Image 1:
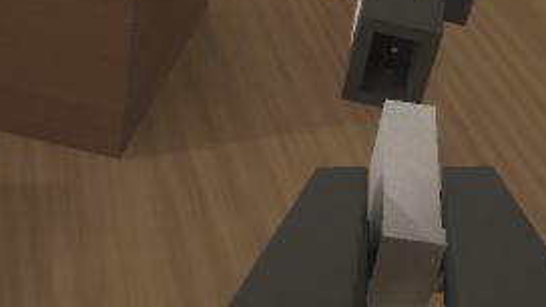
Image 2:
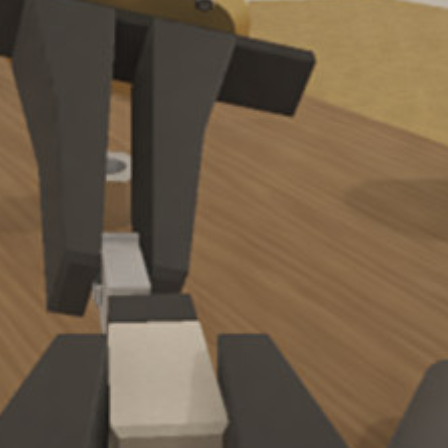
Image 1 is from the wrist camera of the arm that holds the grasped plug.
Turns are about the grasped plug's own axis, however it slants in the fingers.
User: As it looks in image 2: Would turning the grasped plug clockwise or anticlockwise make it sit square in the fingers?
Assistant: Clockwise

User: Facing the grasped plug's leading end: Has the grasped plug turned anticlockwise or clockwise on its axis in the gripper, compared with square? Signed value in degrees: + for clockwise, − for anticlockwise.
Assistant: -11
